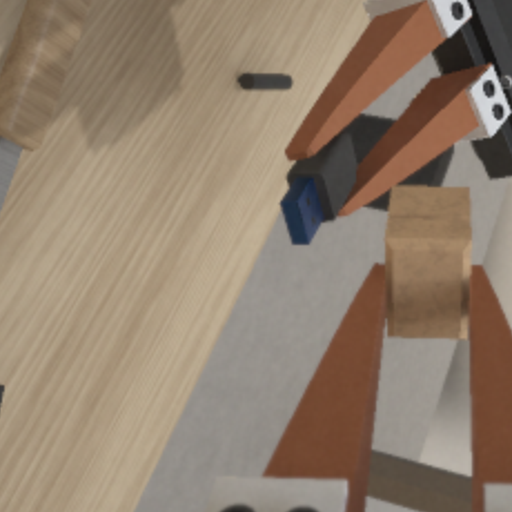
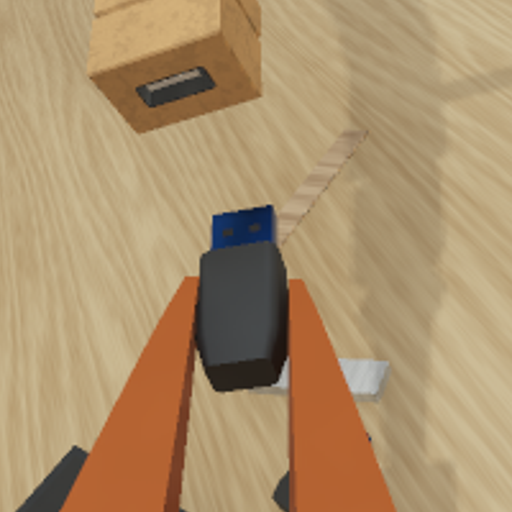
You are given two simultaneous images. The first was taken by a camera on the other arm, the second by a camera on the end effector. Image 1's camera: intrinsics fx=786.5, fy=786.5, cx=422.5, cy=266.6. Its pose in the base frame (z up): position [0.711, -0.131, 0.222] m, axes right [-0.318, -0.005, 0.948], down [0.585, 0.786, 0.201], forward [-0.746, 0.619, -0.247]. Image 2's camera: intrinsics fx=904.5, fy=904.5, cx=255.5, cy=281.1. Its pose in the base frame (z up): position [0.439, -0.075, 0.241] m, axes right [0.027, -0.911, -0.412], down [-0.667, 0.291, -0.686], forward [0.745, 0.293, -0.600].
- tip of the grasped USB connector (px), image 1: (294, 224)
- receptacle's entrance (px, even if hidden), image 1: (430, 234)
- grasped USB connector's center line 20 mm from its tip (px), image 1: (320, 182)
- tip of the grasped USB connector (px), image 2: (245, 216)
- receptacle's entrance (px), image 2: (175, 87)
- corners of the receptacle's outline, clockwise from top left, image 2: (136, 88), (202, 67), (215, 86), (150, 106)
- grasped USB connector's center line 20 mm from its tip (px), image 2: (243, 296)
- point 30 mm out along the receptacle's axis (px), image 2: (168, 236)
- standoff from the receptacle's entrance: 0.006 m
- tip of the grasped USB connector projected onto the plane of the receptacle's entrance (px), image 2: (244, 193)
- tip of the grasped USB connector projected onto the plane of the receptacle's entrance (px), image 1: (290, 236)
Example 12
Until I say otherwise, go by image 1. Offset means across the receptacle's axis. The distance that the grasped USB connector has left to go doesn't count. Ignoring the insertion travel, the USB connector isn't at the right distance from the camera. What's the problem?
It's too far from the camera.
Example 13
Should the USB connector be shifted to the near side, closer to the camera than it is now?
Yes
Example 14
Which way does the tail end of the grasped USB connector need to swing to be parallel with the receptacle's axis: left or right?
left
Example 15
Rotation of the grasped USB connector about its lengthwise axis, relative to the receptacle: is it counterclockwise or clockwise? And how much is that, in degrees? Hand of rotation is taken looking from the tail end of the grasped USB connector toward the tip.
9 degrees clockwise
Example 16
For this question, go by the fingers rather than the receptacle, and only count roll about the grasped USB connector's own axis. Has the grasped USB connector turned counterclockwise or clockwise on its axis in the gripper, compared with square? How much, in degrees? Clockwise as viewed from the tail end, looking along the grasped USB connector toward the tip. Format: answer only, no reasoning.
15 degrees counterclockwise
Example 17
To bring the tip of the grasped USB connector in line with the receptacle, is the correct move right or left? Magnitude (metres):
0.031 m right
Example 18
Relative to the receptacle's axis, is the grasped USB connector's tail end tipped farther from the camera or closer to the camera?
closer
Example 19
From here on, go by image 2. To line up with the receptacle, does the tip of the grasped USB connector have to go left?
yes
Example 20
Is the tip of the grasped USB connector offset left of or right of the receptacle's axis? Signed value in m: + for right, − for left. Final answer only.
0.013
